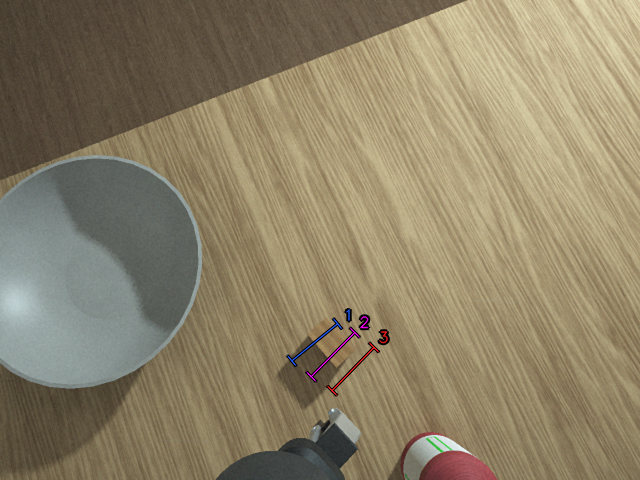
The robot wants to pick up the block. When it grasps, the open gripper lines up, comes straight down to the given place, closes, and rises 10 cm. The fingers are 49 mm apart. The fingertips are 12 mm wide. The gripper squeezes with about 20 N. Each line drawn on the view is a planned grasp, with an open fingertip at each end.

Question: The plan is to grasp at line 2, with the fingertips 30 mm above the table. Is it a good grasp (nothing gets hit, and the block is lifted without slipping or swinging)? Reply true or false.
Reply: false
